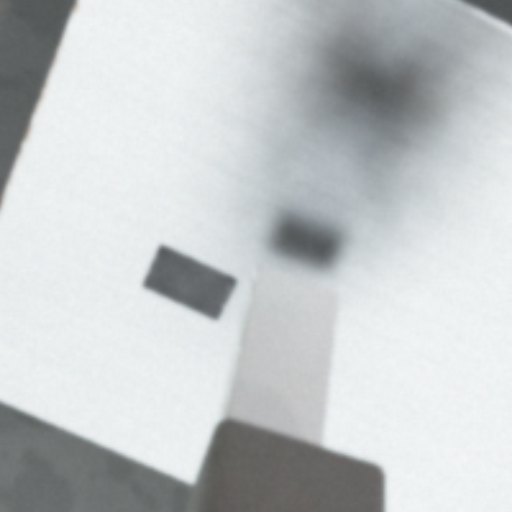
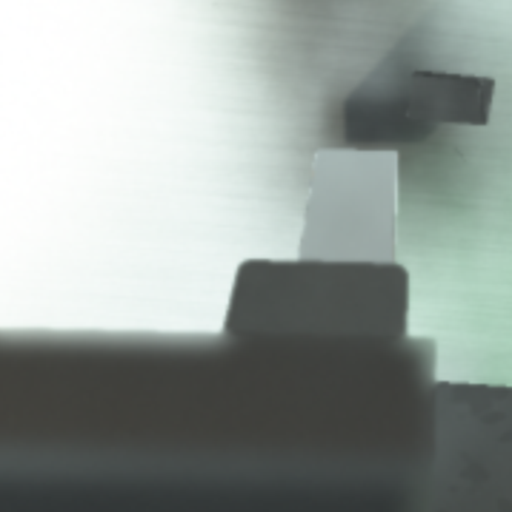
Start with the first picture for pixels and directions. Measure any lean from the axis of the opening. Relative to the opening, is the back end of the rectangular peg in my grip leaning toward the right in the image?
Yes
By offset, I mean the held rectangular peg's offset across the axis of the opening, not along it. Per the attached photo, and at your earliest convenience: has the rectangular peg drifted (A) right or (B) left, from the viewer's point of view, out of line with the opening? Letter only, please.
A
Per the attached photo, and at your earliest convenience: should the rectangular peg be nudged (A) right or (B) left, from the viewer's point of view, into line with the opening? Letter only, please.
B
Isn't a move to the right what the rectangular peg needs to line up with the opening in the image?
No
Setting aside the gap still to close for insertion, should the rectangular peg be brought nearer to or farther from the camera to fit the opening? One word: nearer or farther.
farther
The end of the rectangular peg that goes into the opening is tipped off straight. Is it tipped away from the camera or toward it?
toward
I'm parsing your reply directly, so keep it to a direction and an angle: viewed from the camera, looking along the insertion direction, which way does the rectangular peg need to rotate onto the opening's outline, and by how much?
clockwise 6°
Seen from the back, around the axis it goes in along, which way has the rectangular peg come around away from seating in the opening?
Counterclockwise
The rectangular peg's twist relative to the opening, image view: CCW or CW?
CCW
